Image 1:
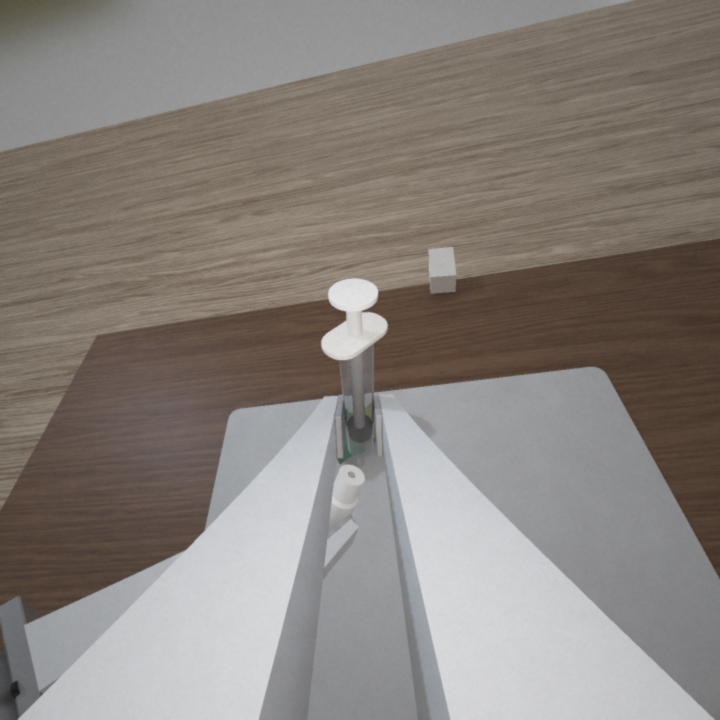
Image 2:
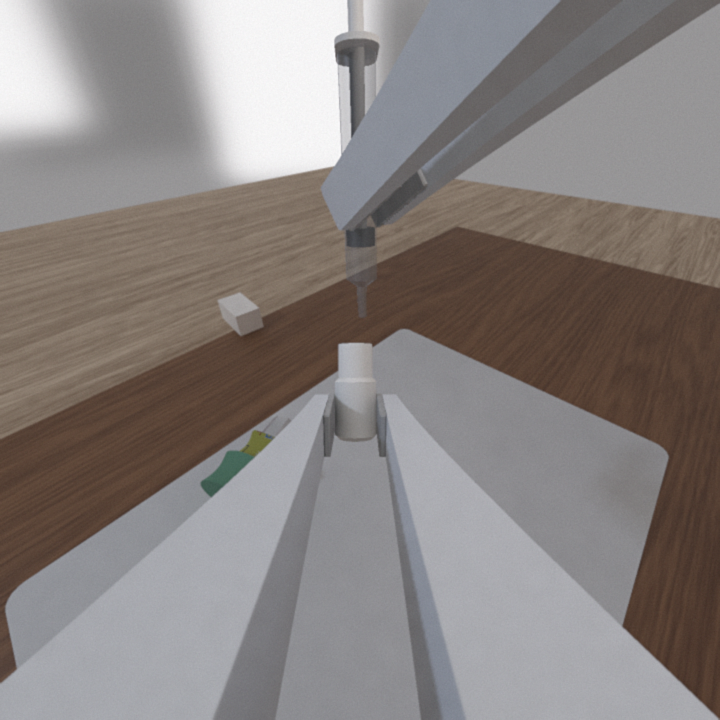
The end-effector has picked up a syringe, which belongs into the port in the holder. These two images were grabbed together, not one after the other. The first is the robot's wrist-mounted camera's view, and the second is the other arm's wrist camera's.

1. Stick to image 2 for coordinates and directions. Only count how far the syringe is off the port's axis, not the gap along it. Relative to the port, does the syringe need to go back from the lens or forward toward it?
Back from the lens, 1 mm.
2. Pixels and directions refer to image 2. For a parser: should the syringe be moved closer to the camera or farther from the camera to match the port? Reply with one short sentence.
It should be moved farther from the camera.
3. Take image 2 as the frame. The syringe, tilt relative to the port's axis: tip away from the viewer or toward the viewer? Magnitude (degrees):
away, 28 deg
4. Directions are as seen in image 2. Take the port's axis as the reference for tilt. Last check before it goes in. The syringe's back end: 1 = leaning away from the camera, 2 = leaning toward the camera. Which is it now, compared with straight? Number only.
2
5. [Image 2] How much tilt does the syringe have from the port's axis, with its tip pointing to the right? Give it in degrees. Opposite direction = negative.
1
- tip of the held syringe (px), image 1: [361, 463]
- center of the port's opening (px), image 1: [351, 474]
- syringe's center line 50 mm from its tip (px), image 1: [358, 399]
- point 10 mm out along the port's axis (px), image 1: [358, 460]
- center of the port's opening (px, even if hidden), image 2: [355, 344]
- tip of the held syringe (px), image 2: [362, 316]
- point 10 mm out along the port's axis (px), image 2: [355, 319]
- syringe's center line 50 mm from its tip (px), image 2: [359, 175]
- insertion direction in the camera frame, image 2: [0.01, 1.00, -0.03]
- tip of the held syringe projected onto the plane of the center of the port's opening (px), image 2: [362, 344]
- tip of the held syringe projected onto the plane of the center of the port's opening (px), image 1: [354, 479]
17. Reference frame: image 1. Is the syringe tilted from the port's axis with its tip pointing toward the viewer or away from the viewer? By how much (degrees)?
away, 25 deg
